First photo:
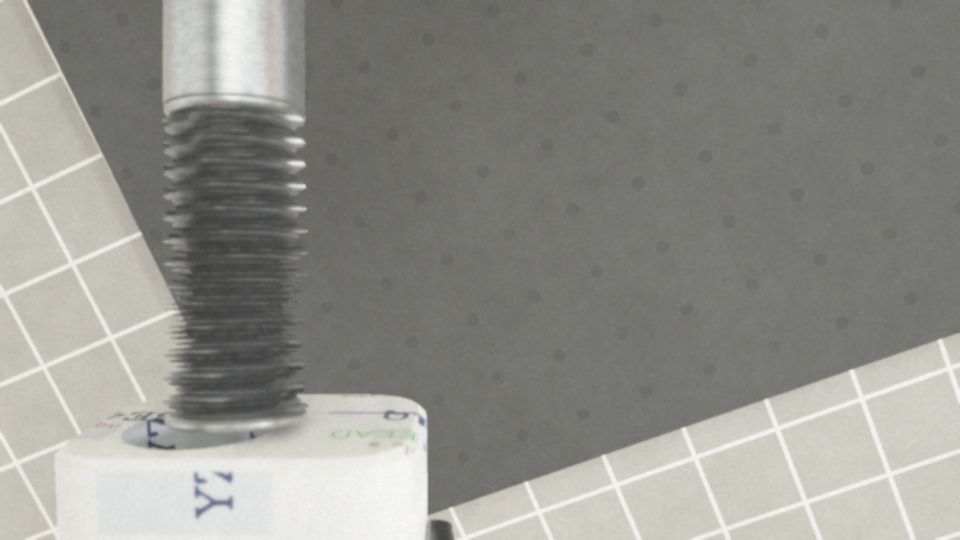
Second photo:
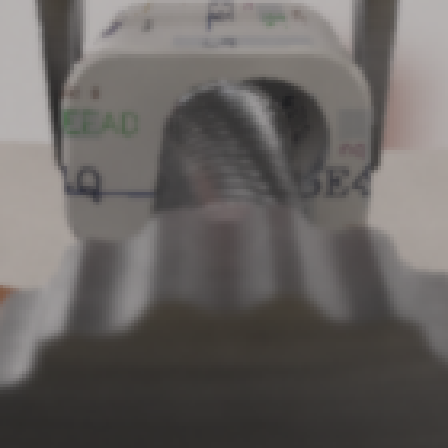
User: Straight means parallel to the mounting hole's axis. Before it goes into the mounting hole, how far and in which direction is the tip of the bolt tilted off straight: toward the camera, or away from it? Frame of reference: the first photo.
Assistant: 7° toward the camera
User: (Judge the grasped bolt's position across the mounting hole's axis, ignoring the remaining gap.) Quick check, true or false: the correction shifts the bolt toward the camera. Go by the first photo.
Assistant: False
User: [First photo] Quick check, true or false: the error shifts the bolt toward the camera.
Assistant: True
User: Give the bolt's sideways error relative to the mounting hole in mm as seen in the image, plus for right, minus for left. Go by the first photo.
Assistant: +4 mm
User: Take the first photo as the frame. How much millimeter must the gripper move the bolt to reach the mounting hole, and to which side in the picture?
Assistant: 4 mm to the left
